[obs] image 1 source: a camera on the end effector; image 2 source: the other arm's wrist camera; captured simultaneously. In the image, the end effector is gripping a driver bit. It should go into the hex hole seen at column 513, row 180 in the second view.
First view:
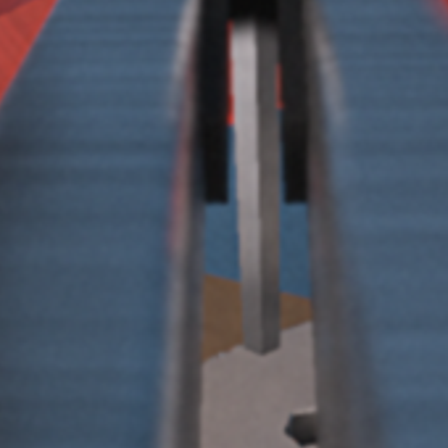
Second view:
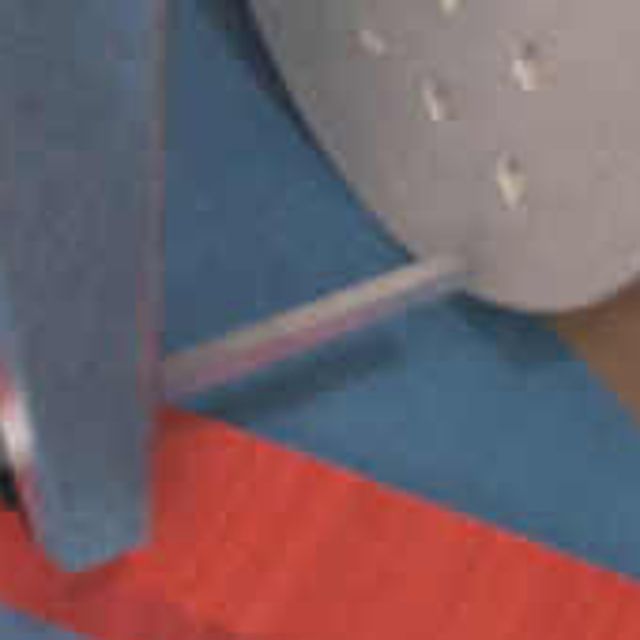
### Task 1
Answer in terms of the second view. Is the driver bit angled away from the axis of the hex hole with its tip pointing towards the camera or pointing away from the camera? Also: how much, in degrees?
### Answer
1° away
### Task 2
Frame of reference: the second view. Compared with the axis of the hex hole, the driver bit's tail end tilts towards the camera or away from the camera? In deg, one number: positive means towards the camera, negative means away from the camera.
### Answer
1
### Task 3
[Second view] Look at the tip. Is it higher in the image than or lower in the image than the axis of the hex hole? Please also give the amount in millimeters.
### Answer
5.1 mm lower
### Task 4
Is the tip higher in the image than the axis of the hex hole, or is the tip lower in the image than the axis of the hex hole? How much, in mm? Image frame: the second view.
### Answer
5.1 mm lower
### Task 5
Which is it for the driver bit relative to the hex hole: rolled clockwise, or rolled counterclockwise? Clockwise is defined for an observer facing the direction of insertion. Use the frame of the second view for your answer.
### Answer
counterclockwise
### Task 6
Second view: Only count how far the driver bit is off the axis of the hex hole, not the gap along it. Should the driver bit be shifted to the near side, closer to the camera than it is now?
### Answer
No
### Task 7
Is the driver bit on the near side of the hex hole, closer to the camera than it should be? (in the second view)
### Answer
Yes
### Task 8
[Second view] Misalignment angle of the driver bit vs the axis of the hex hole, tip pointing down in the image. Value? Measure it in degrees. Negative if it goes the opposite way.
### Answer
0
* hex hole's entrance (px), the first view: (309, 427)
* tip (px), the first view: (262, 341)
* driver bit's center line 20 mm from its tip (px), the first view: (257, 167)
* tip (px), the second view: (466, 265)
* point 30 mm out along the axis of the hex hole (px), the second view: (181, 299)
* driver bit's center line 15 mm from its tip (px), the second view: (301, 328)
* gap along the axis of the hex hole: 7.5 mm
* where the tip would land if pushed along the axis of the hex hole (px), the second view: (544, 236)
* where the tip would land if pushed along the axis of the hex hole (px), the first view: (262, 395)
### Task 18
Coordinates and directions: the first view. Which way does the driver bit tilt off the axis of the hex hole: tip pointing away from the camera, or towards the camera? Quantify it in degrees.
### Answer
0°
